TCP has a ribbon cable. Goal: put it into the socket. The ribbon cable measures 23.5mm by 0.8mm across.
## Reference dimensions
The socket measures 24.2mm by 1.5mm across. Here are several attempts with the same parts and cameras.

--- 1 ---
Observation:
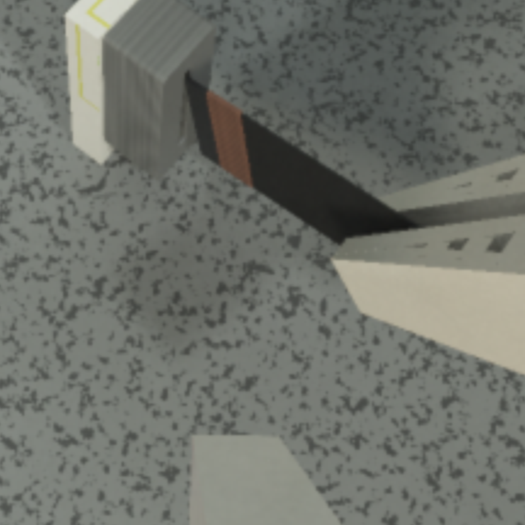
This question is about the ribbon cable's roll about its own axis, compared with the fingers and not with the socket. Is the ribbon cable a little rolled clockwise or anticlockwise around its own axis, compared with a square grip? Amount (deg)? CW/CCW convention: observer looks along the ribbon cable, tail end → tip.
17.3° anticlockwise

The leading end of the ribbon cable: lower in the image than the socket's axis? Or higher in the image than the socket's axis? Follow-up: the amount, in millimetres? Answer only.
0.3 mm lower

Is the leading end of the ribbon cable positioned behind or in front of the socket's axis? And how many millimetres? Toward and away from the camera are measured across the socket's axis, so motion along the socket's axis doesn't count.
0.1 mm behind

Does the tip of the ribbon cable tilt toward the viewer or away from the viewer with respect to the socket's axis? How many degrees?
7.9° away

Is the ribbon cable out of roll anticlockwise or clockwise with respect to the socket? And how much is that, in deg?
3.4° anticlockwise

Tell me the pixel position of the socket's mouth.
(185, 107)

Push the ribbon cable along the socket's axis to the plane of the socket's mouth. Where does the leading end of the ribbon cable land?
(184, 109)

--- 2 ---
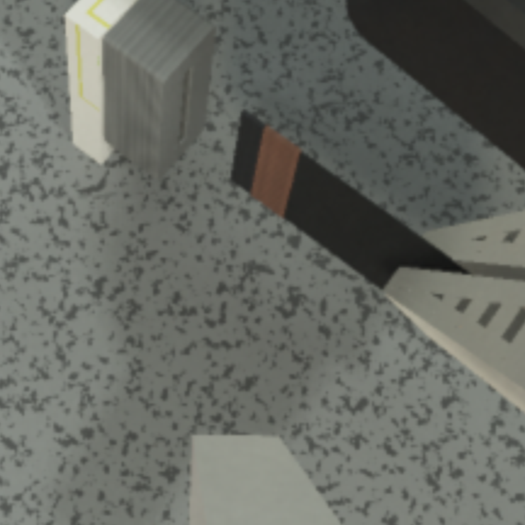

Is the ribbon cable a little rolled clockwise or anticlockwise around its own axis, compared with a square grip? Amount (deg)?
7.6° clockwise

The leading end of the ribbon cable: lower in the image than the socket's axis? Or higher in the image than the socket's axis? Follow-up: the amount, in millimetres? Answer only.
0.1 mm lower

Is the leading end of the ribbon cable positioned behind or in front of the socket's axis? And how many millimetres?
0.0 mm

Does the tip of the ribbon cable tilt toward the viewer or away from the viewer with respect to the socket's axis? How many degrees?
0.0°

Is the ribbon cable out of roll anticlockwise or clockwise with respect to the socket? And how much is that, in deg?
0.0°

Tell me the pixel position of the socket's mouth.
(185, 107)

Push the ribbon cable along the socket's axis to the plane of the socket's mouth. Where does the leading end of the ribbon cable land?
(185, 108)

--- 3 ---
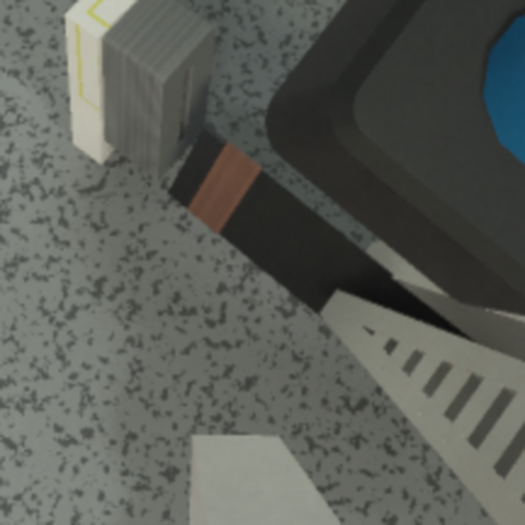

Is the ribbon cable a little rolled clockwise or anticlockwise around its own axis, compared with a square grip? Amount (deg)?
19.5° clockwise

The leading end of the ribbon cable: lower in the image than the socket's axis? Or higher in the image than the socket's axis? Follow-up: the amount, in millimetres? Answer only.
6.3 mm lower

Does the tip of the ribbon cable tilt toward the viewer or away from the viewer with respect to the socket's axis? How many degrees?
7.8° toward

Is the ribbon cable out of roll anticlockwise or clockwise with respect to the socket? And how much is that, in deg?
7.7° clockwise

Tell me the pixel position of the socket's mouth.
(185, 107)

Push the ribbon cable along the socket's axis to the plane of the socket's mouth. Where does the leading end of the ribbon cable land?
(162, 142)

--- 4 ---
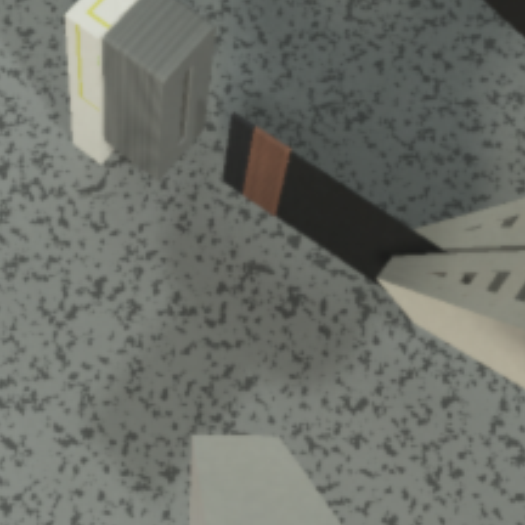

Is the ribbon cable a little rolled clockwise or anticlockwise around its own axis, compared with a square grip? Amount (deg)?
0.0°

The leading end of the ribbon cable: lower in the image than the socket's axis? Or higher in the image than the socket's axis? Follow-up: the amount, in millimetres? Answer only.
1.1 mm lower

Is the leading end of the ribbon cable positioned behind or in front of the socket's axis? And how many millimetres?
5.2 mm behind

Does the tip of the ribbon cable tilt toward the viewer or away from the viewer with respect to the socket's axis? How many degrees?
0.6° toward

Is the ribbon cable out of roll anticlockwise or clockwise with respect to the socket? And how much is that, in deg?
0.0°

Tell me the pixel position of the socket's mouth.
(185, 107)

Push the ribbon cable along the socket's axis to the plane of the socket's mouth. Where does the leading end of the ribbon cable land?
(187, 118)
